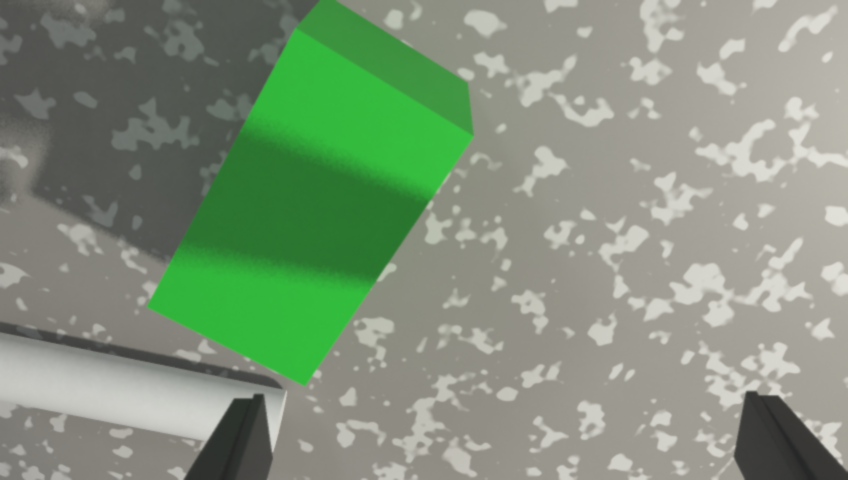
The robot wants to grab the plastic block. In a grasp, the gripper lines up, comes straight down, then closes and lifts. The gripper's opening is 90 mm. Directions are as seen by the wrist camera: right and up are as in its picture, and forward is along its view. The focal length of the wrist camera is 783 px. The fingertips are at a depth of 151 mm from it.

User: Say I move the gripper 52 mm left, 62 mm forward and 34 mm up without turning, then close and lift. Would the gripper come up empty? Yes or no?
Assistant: No

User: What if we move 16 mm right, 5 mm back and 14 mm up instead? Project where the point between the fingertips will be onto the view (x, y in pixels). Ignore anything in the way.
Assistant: [592, 358]
